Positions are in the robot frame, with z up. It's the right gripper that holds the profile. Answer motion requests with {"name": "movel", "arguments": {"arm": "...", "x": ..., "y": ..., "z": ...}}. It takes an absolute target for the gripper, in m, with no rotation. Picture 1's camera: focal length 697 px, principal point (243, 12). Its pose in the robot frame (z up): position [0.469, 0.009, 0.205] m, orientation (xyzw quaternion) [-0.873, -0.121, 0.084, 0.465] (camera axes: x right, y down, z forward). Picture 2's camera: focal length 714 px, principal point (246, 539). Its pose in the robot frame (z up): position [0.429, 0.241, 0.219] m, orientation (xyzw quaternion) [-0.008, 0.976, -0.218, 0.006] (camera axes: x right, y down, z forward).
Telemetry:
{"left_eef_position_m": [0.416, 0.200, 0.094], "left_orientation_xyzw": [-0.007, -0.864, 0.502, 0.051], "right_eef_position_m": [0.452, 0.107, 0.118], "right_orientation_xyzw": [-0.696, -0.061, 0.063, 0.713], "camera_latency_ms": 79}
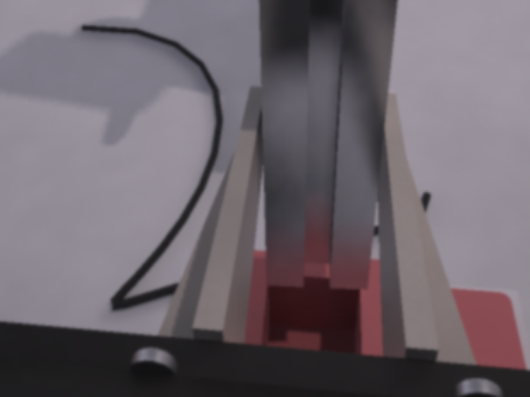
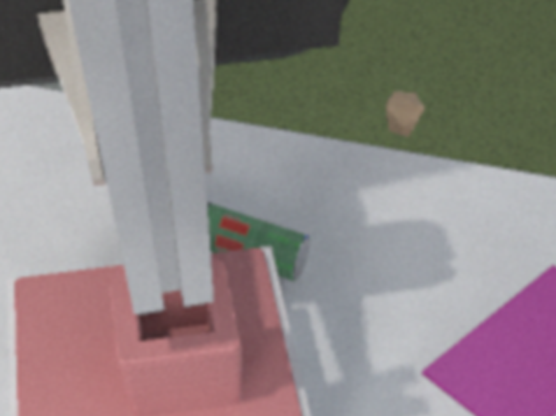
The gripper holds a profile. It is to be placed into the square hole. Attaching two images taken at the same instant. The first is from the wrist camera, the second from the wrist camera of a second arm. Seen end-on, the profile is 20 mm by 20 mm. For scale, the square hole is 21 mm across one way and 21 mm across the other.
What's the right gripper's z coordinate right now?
0.118

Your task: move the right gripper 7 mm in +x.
{"name": "movel", "arguments": {"arm": "right", "x": 0.459, "y": 0.107, "z": 0.118}}

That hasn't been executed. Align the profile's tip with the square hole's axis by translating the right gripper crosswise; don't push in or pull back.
{"name": "movel", "arguments": {"arm": "right", "x": 0.453, "y": 0.101, "z": 0.118}}
